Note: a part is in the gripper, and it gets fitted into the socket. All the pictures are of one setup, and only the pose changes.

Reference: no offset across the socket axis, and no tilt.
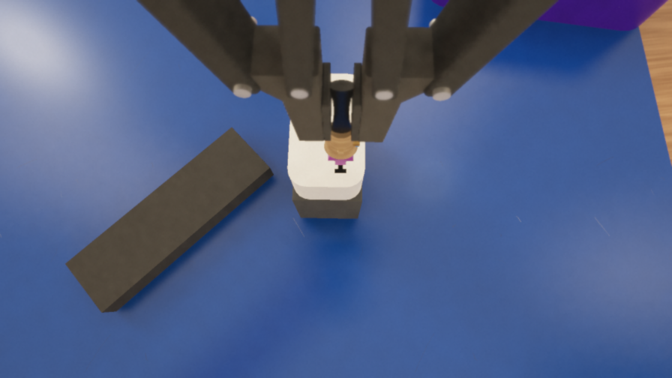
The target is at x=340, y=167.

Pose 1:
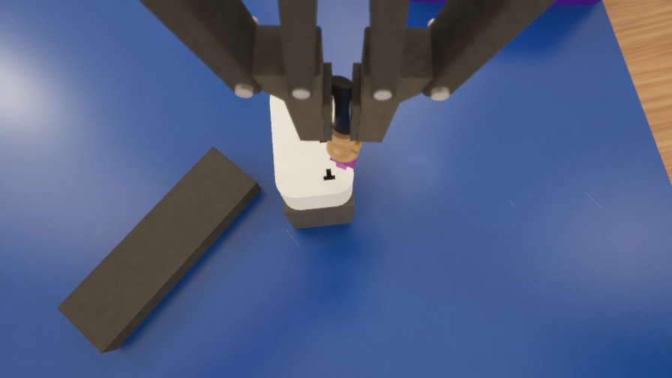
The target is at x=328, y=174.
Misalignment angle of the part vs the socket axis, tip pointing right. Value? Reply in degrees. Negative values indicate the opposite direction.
0.8
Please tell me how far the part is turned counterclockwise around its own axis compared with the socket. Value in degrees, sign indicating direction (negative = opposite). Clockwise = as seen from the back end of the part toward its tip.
-28.9
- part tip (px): x=342, y=163
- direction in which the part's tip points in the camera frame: [0.02, 0.30, 0.95]

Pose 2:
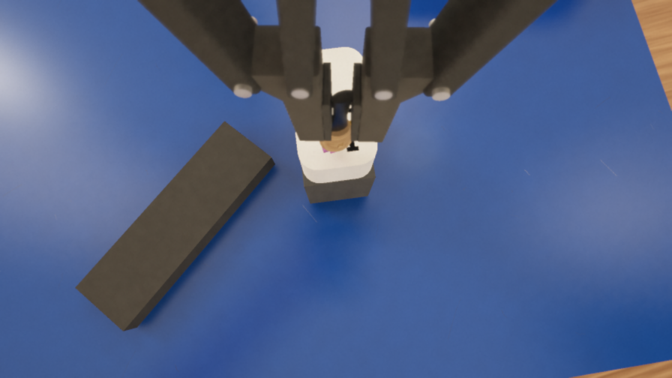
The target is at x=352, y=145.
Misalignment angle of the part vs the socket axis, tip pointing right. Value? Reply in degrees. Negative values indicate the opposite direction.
-3.0
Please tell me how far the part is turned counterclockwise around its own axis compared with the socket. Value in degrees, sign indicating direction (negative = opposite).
9.8
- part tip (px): x=334, y=147
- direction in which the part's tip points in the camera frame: [-0.05, 0.12, 0.99]

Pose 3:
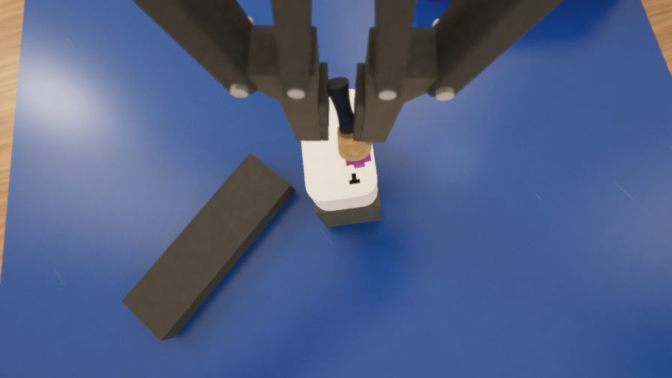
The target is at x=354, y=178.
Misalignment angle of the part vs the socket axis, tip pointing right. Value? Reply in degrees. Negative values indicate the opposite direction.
2.1
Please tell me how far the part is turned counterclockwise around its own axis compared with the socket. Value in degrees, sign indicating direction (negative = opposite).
2.1
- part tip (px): x=359, y=162
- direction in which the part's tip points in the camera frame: [0.16, 0.29, 0.94]

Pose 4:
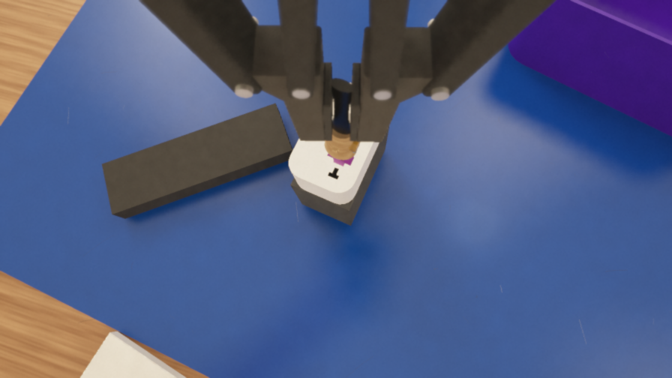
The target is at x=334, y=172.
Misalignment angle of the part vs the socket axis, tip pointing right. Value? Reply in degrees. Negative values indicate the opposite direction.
-2.8
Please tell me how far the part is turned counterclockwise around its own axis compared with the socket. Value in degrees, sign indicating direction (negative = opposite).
-0.3
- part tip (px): x=340, y=159
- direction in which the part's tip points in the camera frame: [0.01, 0.26, 0.97]

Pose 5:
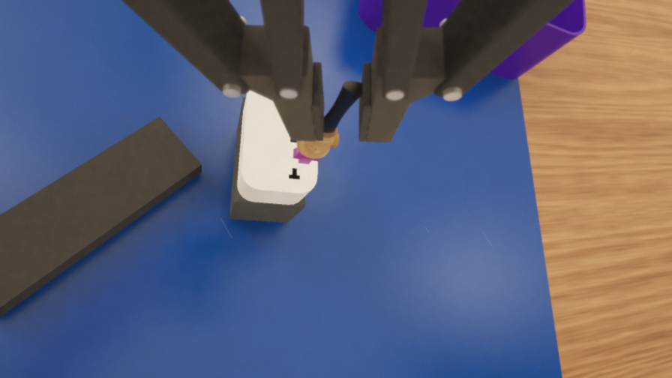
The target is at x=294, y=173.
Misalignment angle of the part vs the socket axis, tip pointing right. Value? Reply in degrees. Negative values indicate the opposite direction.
0.0
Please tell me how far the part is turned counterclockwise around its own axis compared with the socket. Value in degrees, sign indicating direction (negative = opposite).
-0.4
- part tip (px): x=303, y=158
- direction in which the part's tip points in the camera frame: [-0.31, 0.25, 0.92]

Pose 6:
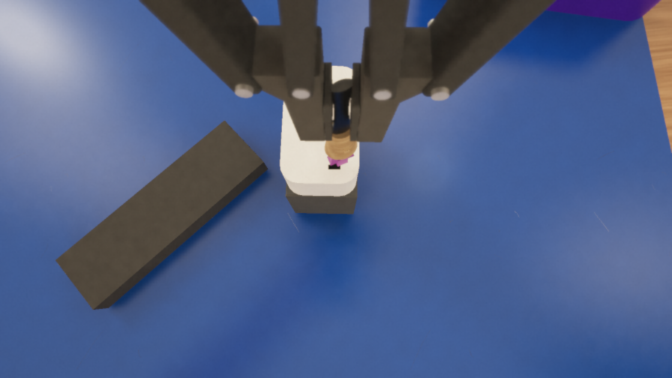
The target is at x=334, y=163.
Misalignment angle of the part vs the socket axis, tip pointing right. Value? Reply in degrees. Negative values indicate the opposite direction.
0.1
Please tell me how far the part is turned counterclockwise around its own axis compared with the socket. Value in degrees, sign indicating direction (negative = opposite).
24.1
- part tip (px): x=340, y=159
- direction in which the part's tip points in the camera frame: [0.01, 0.26, 0.97]

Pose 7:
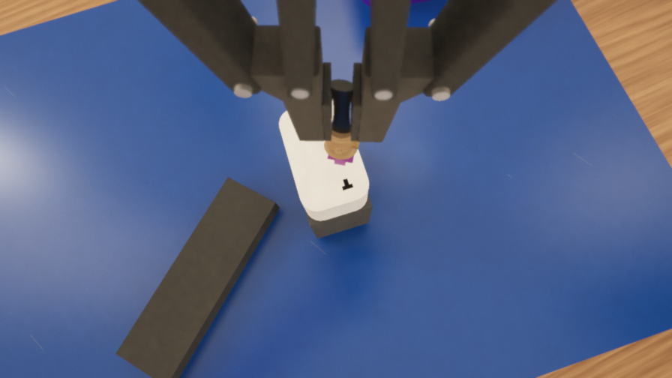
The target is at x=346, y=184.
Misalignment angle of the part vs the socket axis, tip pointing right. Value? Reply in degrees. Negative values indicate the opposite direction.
-2.1
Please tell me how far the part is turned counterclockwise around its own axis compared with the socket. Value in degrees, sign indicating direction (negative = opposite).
-27.2
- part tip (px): x=340, y=159
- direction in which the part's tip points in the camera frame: [0.01, 0.26, 0.97]
